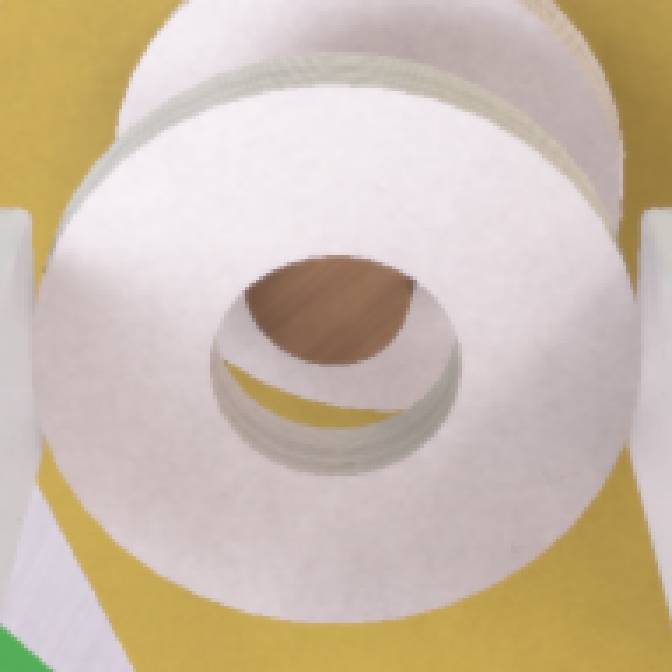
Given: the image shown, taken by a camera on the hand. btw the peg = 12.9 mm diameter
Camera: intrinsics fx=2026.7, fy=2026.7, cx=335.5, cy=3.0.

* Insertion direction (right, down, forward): [0.17, -0.35, 0.92]
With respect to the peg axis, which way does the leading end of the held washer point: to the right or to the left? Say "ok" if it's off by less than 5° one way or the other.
Left
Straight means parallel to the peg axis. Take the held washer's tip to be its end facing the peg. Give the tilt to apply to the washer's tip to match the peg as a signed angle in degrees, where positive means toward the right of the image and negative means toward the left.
+9°
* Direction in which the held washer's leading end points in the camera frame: [0.00, -0.34, 0.94]
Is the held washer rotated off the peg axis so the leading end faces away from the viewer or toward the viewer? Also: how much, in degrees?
3° away
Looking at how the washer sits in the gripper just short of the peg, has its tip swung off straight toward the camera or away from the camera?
Its tip has swung 3° away from the camera.
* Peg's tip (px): (325, 292)
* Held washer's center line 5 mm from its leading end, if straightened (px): (324, 358)
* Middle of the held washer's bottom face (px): (335, 324)
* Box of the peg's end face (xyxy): [243, 216, 408, 366]
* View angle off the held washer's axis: 29°
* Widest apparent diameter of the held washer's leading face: 586 px
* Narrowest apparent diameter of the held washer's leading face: 517 px
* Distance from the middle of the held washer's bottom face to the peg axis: 2 mm
